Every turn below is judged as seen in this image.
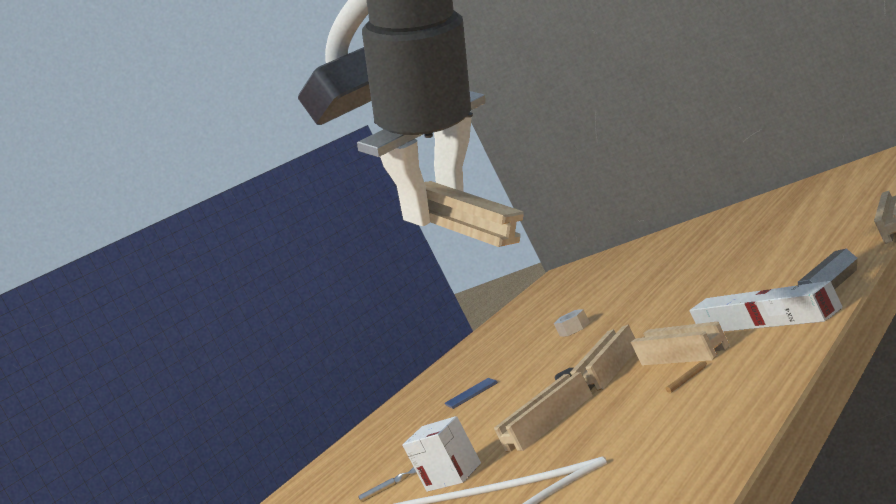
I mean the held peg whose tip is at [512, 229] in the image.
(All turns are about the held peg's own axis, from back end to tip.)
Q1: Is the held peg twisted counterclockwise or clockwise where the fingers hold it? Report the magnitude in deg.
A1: clockwise, 17°

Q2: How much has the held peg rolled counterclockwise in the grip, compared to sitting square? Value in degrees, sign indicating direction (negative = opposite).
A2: -17
